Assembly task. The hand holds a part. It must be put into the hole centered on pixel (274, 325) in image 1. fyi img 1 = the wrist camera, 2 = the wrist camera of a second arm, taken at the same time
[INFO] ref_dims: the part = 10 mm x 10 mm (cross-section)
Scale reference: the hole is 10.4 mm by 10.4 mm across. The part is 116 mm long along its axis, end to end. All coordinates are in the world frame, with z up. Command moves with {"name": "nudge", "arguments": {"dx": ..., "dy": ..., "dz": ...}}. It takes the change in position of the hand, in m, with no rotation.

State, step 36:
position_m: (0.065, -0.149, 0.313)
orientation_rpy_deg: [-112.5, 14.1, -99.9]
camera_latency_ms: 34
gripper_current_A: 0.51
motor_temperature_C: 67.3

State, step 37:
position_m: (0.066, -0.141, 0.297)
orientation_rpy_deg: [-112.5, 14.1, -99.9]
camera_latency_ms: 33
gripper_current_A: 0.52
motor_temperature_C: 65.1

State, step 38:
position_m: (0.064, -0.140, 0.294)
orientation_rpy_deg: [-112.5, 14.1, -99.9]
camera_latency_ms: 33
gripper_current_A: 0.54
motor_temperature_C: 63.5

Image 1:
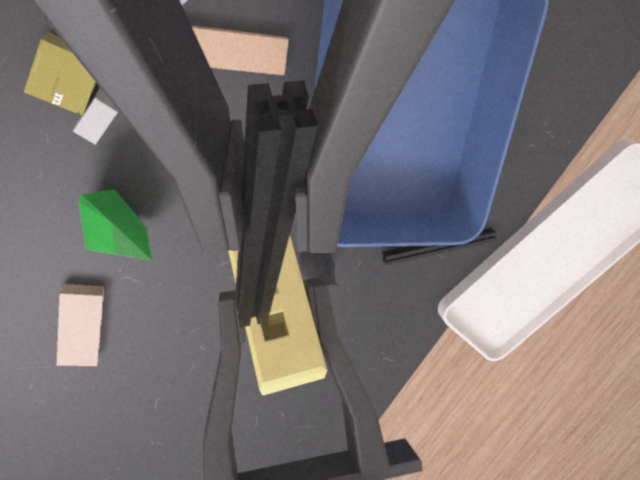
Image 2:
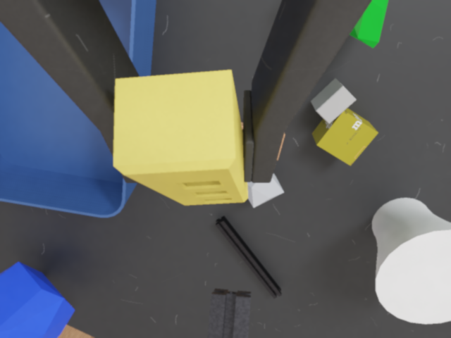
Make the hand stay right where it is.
{"name": "nudge", "arguments": {"dx": 0.000, "dy": 0.000, "dz": 0.000}}

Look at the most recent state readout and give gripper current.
0.54 A

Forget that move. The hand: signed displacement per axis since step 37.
(-0.002, 0.001, -0.003)

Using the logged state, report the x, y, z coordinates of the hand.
(0.064, -0.140, 0.294)
